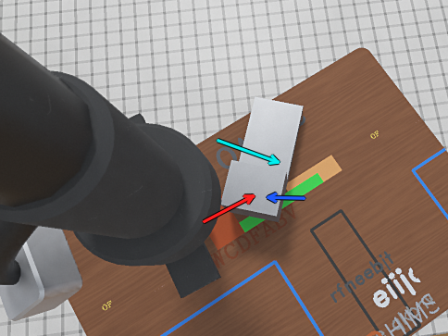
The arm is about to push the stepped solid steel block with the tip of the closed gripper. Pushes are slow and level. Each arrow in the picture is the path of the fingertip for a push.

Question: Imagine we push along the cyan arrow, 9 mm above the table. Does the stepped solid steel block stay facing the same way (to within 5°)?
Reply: No.
